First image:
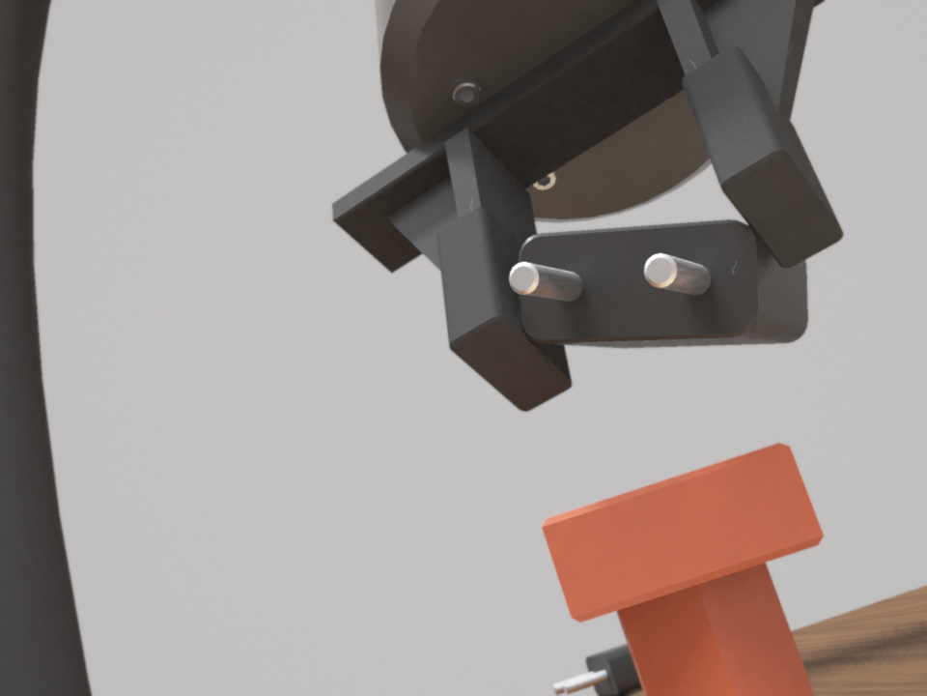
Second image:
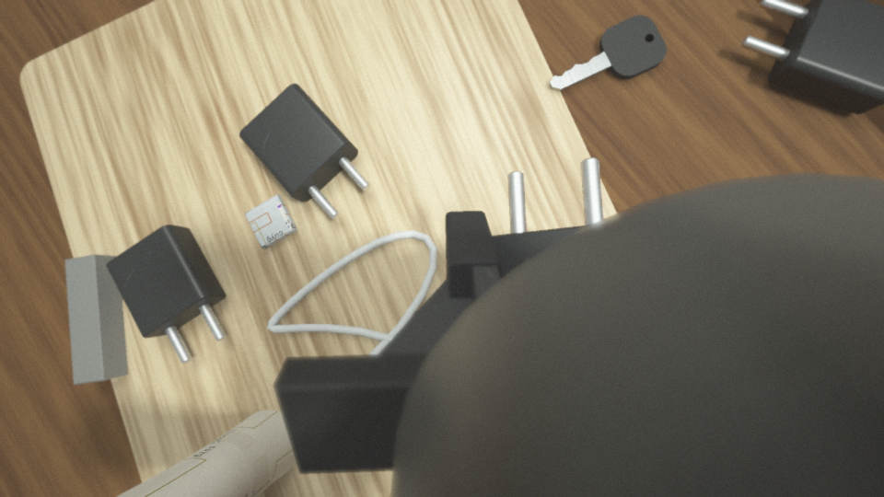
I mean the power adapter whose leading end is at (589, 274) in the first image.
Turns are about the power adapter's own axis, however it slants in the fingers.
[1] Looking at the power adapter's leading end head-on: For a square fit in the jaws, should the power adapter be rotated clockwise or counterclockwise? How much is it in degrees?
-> Counterclockwise, 26 deg
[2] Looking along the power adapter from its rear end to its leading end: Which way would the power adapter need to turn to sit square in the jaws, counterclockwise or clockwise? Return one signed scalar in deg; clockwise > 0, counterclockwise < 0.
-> 26
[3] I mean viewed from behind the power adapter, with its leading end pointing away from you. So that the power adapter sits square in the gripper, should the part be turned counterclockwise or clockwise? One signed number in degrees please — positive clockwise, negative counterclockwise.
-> 26
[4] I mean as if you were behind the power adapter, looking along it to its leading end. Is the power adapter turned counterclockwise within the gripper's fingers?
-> Yes
